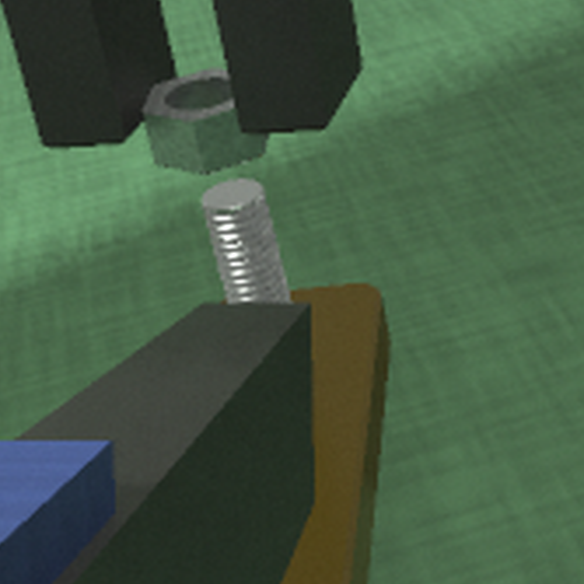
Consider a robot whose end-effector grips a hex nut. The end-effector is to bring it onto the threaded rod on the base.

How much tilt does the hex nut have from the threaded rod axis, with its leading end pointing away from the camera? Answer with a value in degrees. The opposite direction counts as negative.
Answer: 1
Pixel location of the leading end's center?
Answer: (214, 146)
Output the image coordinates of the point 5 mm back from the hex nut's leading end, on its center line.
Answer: (207, 115)
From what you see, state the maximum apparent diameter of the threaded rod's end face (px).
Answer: 64 px
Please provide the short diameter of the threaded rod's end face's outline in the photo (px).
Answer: 28 px
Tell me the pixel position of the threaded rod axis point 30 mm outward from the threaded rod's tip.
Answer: (182, 4)
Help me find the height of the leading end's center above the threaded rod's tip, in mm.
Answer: 9 mm
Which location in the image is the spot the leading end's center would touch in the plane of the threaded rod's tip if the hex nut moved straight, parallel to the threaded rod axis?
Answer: (228, 198)
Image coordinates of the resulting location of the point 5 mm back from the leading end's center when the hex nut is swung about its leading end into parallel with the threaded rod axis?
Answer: (206, 115)
